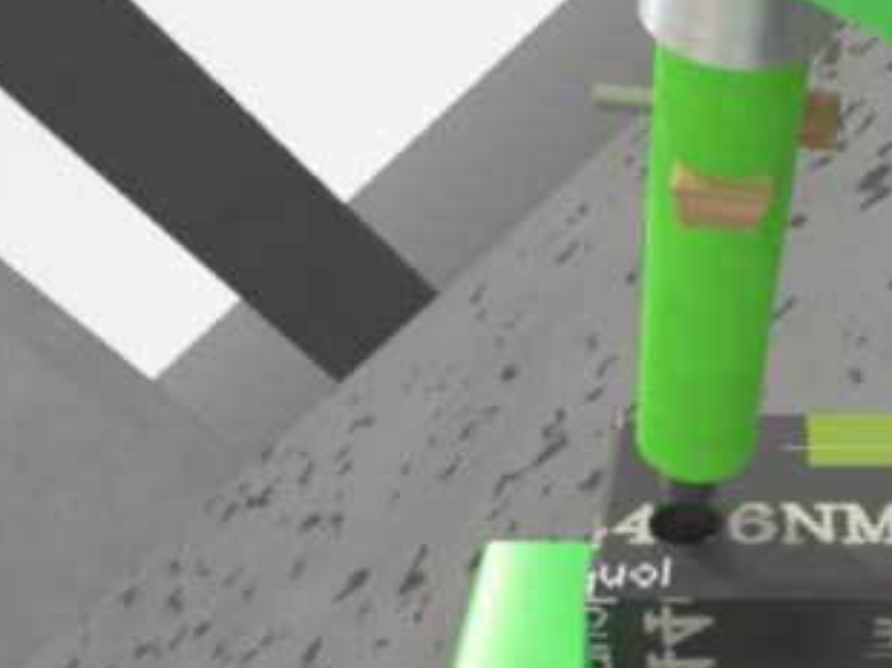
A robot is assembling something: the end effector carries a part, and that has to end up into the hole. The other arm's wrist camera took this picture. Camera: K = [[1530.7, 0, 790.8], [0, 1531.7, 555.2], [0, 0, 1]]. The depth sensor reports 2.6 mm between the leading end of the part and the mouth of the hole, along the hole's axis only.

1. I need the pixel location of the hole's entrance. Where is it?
(685, 522)
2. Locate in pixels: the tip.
(691, 483)
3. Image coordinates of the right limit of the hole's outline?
(720, 520)
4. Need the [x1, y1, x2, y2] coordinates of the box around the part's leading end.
[663, 462, 719, 505]
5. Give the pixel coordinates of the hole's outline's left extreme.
(649, 524)
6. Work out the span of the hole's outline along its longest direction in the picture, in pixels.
71
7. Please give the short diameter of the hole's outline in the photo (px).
42
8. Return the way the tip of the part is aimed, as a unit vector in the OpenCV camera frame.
[-0.12, 0.61, 0.78]
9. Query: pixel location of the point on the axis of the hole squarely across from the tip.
(683, 495)
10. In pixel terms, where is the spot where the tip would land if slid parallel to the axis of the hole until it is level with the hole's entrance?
(692, 510)
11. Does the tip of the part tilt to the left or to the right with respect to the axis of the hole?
left
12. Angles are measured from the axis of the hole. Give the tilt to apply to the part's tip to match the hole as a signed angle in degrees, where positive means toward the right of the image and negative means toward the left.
+5°
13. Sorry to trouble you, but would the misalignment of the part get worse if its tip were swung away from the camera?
Yes
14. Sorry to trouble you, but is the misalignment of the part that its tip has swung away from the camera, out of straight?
Yes
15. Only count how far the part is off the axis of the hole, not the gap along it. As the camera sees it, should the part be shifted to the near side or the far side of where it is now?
the near side
